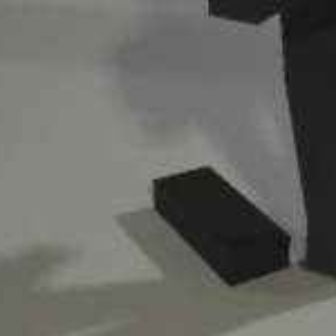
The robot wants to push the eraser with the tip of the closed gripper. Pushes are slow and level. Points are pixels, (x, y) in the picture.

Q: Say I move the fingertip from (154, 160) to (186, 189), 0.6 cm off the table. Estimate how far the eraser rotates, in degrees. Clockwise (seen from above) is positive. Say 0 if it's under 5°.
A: 0
